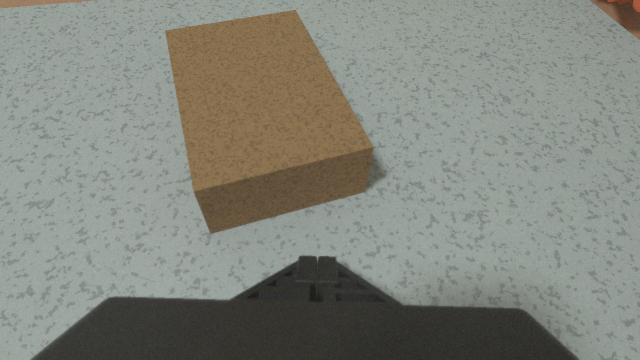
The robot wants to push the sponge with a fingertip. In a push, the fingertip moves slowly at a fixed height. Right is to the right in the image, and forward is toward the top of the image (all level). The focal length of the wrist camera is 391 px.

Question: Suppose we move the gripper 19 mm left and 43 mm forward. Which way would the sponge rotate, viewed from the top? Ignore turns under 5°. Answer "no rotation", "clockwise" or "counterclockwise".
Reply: no rotation
